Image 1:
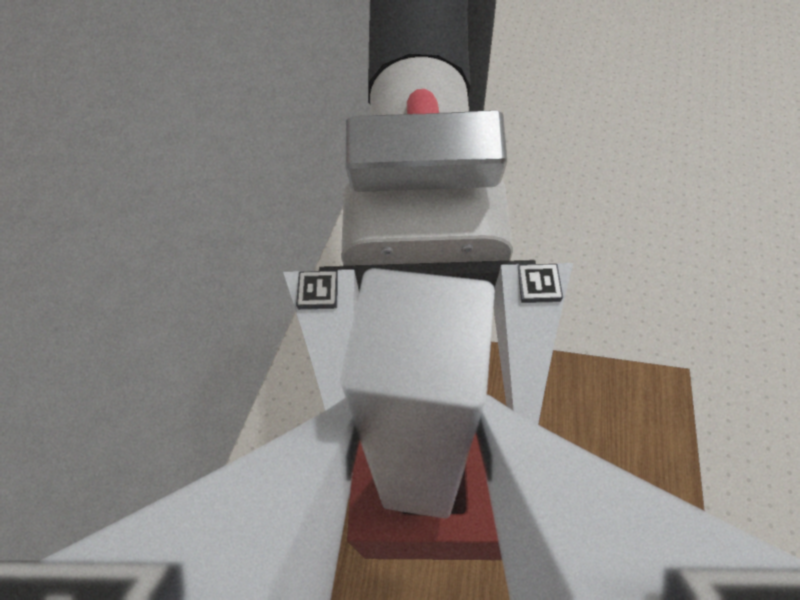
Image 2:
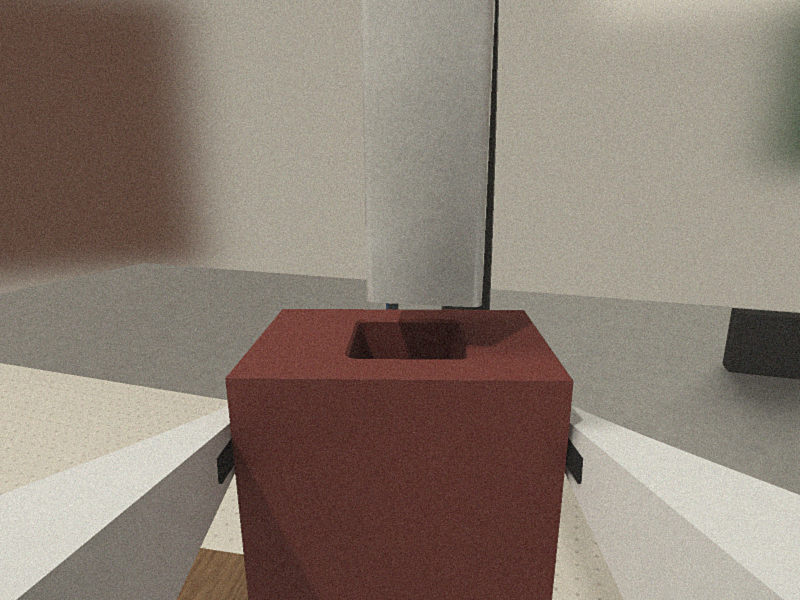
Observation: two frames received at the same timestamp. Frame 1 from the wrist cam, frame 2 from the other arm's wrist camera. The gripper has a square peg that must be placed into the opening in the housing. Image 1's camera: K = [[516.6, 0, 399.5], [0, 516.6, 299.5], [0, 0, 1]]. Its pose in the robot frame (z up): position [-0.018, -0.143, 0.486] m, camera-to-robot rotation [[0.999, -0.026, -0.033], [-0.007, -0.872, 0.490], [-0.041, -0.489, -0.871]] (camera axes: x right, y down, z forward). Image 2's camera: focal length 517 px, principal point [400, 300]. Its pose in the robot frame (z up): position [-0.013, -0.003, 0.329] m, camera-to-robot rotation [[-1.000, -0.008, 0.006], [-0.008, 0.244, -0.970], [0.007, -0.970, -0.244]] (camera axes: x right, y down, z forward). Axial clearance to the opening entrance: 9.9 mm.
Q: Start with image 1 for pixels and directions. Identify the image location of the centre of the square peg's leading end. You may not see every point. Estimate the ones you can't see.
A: [420, 478]
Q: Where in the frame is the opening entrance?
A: [432, 478]
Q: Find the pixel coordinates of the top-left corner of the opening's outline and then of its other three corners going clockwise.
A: [399, 445], [463, 445], [467, 514], [398, 513]
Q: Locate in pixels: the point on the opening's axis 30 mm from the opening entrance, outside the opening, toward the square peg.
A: [434, 456]
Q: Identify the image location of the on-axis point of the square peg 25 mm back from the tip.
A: [420, 459]
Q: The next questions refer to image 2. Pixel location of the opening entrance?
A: [408, 336]
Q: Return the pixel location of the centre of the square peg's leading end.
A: [428, 289]
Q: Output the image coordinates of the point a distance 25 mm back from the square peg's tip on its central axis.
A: [430, 168]
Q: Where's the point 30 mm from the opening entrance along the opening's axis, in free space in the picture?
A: [408, 194]
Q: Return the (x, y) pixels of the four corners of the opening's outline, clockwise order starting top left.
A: [359, 319], [458, 320], [469, 358], [347, 357]
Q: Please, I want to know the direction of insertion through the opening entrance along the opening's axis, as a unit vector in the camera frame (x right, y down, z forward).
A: [0.00, 0.96, 0.28]
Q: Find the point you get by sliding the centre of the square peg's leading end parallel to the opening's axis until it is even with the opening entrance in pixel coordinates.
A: [428, 333]
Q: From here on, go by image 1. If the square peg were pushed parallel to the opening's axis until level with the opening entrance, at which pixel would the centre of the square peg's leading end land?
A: [420, 484]
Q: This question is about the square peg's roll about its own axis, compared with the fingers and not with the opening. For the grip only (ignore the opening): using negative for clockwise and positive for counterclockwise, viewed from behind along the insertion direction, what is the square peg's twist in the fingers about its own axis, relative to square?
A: -8°
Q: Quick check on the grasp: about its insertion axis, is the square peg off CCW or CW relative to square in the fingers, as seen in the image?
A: CW
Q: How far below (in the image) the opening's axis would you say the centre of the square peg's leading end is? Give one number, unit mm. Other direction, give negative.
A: 2.0
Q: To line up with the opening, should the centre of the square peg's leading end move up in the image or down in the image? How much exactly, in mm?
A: 2.0 mm up
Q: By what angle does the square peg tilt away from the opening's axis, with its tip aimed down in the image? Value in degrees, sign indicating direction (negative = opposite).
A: 0
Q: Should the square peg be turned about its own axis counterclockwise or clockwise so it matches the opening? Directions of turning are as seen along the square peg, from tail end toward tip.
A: counterclockwise
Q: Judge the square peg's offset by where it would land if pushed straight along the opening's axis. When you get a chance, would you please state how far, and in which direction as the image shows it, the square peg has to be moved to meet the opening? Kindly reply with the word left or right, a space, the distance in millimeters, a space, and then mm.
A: right 4.3 mm
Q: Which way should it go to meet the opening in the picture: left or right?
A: Right
